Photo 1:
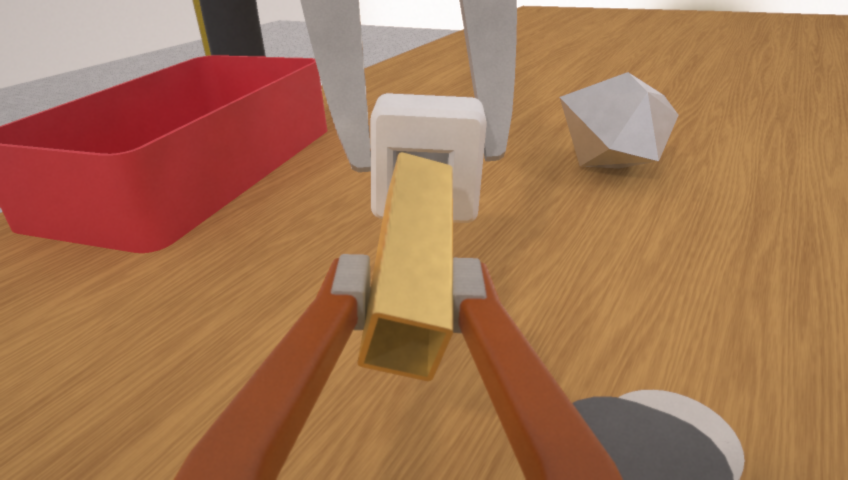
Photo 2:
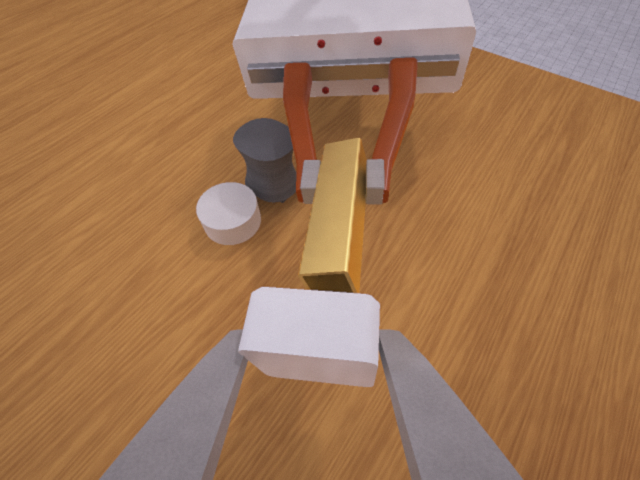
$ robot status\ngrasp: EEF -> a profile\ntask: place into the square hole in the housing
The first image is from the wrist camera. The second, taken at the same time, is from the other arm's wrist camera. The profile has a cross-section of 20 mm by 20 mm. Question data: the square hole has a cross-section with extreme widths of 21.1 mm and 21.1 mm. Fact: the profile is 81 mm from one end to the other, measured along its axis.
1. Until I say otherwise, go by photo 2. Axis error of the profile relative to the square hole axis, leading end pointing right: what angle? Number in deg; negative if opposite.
-1.1
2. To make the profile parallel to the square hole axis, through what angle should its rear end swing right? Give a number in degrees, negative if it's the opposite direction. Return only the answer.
-1.1
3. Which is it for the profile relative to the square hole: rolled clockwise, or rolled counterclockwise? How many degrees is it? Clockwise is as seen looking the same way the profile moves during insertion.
13.6° clockwise
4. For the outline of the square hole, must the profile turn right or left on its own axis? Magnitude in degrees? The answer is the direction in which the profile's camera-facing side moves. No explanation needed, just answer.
13.6° right
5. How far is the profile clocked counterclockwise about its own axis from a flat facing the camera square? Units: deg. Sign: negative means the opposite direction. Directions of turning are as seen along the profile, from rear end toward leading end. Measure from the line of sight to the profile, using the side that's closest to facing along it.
-20.8
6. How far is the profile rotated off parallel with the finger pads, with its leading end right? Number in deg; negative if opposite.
-2.2
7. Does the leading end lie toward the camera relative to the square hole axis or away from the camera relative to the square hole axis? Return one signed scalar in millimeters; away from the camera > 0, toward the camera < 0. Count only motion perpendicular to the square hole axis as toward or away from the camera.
-4
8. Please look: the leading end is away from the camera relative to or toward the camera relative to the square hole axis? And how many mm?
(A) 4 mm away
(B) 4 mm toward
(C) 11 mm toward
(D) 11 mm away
B
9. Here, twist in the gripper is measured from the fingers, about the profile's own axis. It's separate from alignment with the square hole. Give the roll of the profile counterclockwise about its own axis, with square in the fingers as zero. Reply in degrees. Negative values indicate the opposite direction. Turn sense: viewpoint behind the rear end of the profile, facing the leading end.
-13.3
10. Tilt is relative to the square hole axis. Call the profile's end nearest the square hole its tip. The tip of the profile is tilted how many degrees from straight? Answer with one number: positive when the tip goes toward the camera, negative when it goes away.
+7.3°
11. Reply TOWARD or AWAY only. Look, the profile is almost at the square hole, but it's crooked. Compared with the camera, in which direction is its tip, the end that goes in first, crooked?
TOWARD
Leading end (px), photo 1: (419, 182)
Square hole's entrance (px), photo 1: (419, 180)
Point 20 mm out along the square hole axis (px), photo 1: (417, 202)
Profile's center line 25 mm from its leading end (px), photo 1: (415, 221)
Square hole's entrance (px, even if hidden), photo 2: (327, 316)
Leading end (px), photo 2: (329, 286)
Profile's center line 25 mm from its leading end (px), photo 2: (335, 237)
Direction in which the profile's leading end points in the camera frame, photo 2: [-0.13, 0.78, -0.61]
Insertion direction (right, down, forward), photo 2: [-0.12, 0.85, -0.51]
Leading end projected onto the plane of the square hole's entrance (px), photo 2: (326, 312)
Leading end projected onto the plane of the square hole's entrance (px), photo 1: (420, 171)
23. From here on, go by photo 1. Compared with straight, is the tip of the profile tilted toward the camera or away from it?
The tip is tilted 7.4° toward the camera.
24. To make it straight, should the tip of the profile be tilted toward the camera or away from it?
The tip should be tilted 7.4° away from the camera.
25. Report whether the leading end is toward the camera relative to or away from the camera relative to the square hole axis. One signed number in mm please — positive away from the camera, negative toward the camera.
-4
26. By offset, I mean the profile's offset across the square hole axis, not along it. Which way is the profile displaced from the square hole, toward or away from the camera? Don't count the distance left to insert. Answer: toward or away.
toward
